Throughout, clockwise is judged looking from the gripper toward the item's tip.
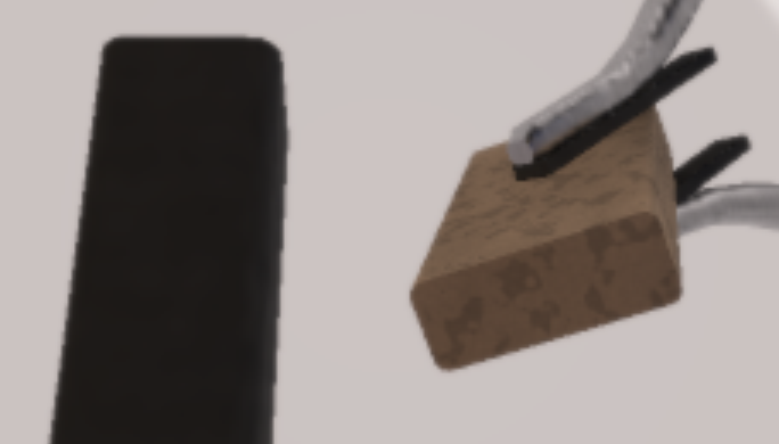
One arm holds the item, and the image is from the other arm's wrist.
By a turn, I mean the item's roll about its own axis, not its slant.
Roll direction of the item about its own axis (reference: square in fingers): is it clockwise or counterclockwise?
Counterclockwise

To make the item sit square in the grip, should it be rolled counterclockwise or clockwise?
Clockwise
